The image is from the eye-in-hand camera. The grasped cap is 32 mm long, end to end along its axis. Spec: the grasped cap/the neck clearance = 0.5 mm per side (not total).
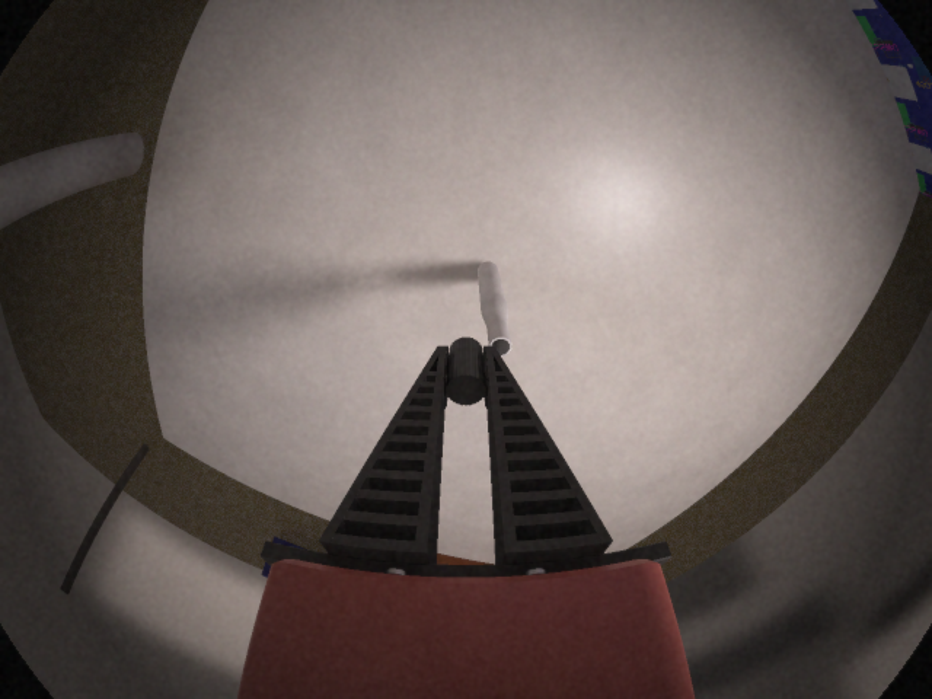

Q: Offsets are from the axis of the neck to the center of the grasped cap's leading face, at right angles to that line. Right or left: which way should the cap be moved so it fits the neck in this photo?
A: right
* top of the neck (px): (500,347)
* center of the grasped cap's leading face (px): (466,351)
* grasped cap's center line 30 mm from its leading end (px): (466,388)
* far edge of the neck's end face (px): (500,356)
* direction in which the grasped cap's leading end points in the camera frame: [0.00, -0.53, 0.85]
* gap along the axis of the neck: 1.4 mm
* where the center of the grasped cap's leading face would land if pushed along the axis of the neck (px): (466,350)
